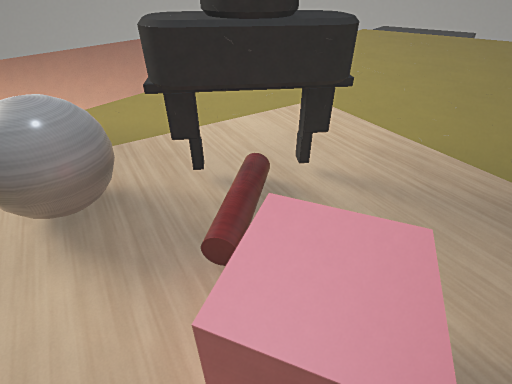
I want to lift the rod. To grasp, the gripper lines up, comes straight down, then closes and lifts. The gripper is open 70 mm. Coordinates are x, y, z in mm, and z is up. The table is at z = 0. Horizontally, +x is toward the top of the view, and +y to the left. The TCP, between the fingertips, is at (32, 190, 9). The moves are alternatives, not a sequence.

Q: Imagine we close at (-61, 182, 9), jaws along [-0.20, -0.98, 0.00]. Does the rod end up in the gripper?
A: Yes.

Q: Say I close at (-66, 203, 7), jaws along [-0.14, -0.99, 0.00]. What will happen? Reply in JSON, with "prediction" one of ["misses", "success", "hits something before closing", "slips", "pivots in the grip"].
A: {"prediction": "hits something before closing"}

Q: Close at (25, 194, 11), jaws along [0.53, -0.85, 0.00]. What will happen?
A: It slips out as the fingers close.

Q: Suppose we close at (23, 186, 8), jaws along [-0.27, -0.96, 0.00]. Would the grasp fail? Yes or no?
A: No

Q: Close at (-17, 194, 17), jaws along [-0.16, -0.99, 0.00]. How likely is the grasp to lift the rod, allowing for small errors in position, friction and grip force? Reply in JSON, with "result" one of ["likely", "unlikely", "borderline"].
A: {"result": "unlikely"}

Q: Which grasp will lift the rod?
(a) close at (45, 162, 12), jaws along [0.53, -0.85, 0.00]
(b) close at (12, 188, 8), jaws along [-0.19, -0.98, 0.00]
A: (b)

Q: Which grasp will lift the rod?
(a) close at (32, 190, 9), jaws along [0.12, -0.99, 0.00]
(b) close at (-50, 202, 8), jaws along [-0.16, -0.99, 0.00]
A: (b)

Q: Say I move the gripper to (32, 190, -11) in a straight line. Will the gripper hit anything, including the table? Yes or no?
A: Yes

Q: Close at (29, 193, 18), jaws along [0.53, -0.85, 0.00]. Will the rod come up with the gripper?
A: No
